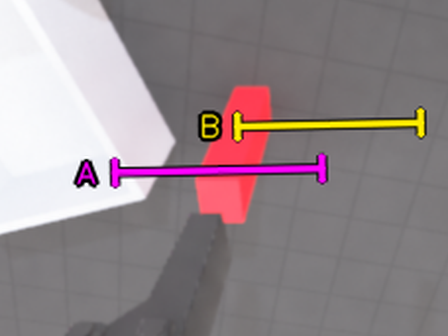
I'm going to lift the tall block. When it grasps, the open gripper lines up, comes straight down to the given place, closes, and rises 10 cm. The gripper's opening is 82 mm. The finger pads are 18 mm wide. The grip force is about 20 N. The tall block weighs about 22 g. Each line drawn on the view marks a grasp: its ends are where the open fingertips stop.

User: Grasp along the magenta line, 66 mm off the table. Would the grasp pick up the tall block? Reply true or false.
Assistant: true
